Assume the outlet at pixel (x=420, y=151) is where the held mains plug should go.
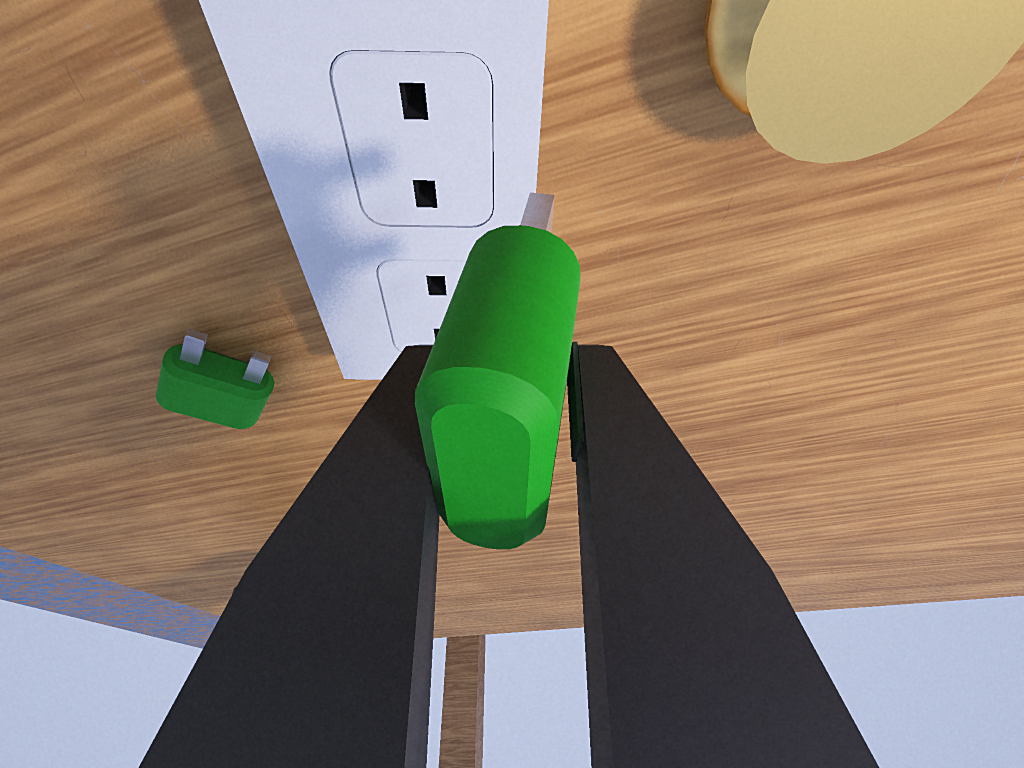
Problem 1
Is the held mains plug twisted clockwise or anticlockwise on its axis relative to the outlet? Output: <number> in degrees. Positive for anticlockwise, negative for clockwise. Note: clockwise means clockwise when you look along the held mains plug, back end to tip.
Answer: 1.0

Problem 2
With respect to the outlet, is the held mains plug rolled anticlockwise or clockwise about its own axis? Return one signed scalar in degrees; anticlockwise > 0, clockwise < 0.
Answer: 1.0

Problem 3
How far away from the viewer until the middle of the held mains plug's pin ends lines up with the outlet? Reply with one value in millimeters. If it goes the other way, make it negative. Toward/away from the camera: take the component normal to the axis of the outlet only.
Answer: 3.4

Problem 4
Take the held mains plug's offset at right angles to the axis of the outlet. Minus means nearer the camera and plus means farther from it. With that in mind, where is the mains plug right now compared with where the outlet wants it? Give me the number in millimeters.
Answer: -3.4 mm

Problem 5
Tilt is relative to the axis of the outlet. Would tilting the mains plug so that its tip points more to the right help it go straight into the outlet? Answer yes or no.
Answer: no

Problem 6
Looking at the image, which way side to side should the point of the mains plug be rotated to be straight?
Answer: Left

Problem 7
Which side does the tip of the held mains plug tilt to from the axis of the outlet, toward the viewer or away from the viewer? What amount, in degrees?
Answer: away, 3.4°

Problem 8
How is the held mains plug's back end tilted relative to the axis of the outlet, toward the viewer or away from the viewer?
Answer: toward

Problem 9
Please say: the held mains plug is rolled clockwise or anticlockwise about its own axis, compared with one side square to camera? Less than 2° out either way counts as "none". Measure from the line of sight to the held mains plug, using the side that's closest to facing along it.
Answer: anticlockwise

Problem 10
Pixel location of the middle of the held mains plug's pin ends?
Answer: (538, 264)

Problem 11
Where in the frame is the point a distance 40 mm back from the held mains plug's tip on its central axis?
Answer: (494, 444)

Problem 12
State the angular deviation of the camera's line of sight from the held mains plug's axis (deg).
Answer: 36.8°

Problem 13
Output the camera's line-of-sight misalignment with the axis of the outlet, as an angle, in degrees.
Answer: 31.1°

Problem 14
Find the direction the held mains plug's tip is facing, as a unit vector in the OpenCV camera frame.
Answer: [0.18, -0.74, 0.65]

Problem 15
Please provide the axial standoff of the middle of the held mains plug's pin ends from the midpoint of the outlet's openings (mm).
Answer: 38.6 mm

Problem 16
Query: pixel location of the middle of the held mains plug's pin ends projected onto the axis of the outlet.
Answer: (399, 266)

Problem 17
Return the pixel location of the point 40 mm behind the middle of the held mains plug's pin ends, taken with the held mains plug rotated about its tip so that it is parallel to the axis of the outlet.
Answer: (548, 460)

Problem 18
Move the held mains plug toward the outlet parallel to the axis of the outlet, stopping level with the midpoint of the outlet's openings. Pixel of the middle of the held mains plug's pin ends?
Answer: (532, 148)
